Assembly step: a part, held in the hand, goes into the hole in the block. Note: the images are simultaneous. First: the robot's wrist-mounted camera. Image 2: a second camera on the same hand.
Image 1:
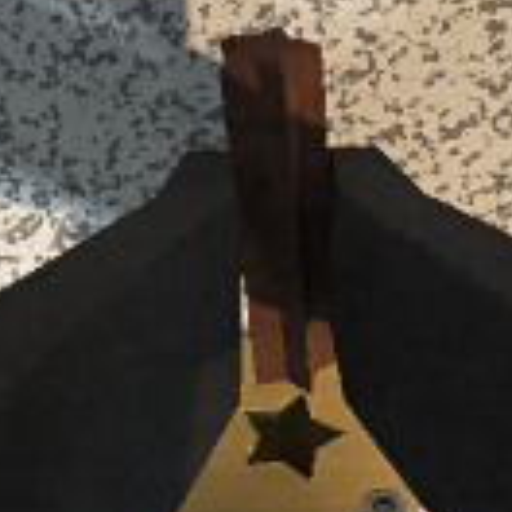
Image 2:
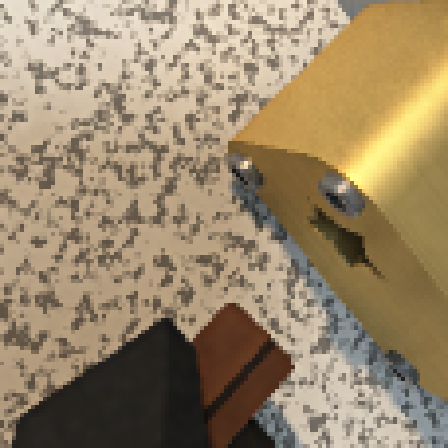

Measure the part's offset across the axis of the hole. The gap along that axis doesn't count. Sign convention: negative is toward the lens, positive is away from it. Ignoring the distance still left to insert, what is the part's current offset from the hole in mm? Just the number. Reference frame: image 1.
-1.4
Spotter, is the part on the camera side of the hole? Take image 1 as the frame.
Yes
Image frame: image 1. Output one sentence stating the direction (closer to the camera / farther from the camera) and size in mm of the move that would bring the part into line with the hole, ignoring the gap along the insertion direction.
Move it 1.4 mm farther from the camera.
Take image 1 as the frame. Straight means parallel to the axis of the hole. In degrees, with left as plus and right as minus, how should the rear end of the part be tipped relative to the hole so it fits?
-4°
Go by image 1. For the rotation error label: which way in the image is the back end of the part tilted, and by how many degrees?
Left, 4°
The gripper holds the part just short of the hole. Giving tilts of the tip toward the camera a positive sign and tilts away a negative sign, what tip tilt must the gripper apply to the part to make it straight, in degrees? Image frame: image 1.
-6°
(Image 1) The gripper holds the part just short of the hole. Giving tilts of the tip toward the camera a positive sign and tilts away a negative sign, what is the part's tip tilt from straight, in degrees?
+6°
